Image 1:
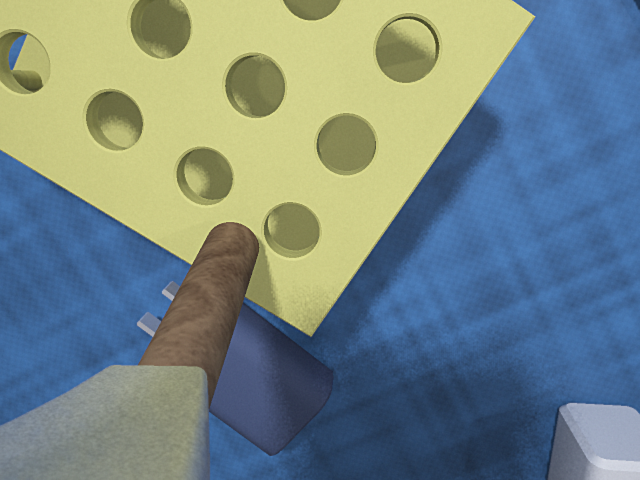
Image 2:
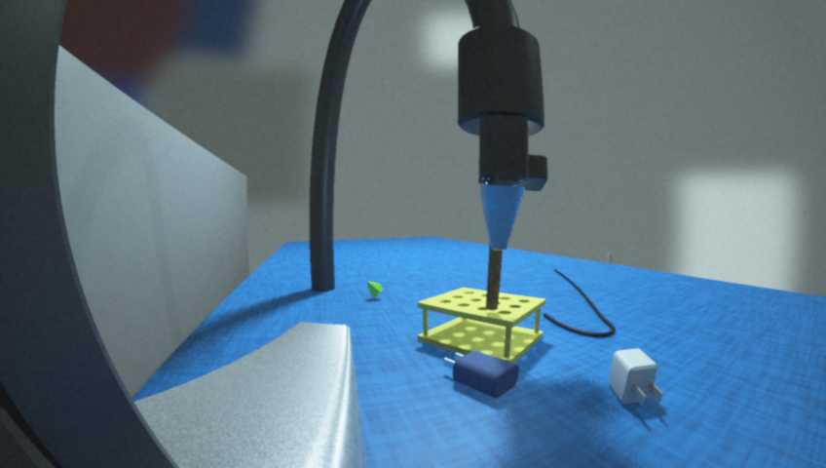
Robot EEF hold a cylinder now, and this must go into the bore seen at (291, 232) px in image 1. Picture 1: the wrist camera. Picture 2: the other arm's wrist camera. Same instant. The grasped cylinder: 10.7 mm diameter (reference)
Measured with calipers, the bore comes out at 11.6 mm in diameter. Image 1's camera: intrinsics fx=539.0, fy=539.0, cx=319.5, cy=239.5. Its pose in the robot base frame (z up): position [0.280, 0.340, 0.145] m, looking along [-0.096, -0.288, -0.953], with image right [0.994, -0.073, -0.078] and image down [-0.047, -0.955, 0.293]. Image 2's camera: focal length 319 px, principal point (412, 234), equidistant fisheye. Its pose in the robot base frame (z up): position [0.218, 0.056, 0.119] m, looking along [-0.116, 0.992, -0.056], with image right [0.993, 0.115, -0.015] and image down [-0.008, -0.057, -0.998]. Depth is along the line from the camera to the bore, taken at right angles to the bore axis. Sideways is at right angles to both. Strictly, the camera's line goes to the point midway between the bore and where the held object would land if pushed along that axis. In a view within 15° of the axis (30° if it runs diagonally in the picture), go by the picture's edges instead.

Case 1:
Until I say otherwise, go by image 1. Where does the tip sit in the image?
(232, 246)

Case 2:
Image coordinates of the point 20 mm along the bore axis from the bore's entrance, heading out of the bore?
(276, 264)

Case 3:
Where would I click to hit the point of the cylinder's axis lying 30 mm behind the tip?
(195, 334)

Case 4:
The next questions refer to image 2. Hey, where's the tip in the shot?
(491, 307)

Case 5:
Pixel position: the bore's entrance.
(504, 312)

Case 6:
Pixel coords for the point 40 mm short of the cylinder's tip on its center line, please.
(495, 261)

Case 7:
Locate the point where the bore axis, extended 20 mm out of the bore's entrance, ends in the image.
(505, 288)

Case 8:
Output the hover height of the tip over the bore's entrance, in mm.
4.4 mm

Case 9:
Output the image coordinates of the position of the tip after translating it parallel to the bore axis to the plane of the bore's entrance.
(491, 312)

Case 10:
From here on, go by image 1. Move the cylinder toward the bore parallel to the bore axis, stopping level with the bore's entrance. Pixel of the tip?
(237, 239)

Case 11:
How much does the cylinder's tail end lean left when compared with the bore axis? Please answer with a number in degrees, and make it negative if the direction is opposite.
-6

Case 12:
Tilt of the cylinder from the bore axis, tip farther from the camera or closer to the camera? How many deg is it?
Closer, 6°

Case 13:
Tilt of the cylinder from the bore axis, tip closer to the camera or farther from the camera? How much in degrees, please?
Closer, 6°

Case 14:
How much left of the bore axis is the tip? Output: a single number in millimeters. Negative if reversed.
8.6

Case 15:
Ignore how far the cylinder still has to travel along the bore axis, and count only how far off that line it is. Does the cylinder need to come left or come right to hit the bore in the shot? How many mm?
Right, 8.6 mm

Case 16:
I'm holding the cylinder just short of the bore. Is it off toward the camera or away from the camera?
It's off away from the camera.

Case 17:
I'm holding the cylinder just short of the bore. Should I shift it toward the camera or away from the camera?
I should shift it toward the camera.
